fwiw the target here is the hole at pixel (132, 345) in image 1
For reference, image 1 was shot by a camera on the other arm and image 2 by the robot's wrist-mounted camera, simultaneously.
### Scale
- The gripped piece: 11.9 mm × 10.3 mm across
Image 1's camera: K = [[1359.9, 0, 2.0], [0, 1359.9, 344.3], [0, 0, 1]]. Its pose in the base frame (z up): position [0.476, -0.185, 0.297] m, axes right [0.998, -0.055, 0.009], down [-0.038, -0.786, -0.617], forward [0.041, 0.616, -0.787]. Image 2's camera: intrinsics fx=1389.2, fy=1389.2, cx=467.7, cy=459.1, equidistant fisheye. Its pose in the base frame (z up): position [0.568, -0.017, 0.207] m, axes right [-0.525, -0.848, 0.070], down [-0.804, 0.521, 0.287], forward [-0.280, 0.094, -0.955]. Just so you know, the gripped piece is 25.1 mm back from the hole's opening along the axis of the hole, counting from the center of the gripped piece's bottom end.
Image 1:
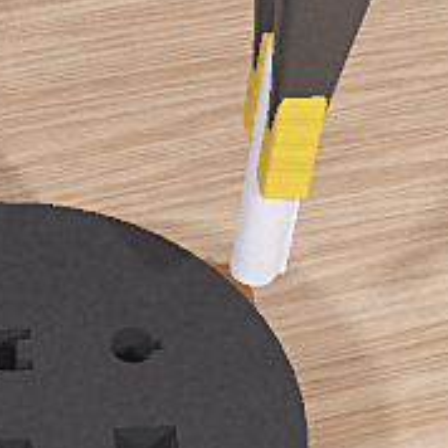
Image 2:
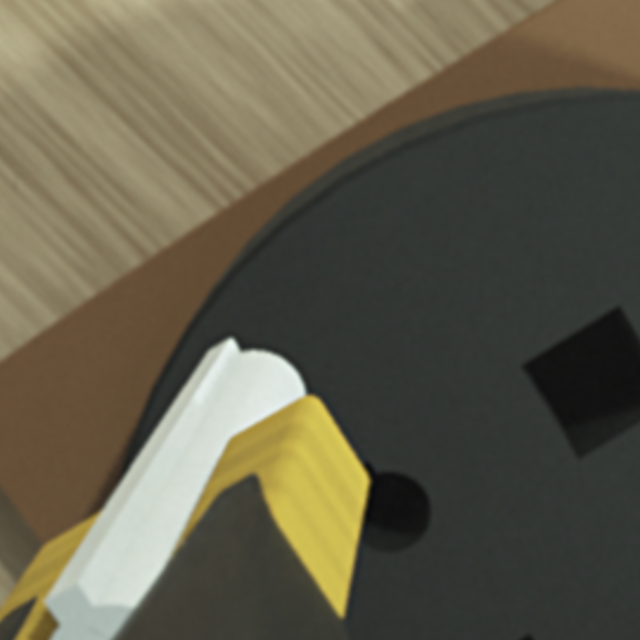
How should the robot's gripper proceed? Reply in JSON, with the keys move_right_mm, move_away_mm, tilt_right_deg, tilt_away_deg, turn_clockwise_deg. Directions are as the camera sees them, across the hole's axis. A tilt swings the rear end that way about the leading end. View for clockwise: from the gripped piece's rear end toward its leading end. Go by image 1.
{"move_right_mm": -24.0, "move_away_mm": -7.4, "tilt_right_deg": 2, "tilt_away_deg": -5, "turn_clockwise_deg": -2}
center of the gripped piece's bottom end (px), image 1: (253, 269)
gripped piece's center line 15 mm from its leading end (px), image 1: (262, 219)
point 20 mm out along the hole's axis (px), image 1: (139, 290)
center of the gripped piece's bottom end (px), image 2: (255, 399)
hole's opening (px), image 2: (388, 512)
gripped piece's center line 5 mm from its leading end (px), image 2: (248, 414)
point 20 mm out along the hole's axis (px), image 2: (391, 571)
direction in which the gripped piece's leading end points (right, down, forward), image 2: [0.00, -0.33, 0.94]
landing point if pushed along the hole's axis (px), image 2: (272, 348)
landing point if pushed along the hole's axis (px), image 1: (236, 339)
